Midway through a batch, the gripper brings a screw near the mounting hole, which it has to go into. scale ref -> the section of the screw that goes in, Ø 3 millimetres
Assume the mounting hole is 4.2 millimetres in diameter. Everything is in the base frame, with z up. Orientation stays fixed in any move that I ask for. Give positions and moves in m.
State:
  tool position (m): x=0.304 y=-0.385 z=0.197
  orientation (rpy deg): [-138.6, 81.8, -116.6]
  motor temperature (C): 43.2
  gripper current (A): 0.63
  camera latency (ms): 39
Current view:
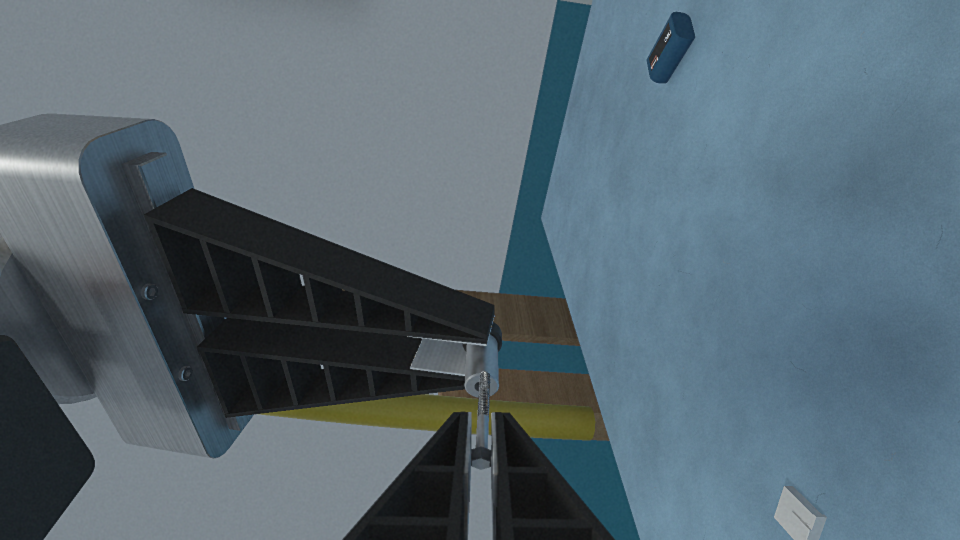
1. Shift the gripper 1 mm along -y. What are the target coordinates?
x=0.304 y=-0.386 z=0.197
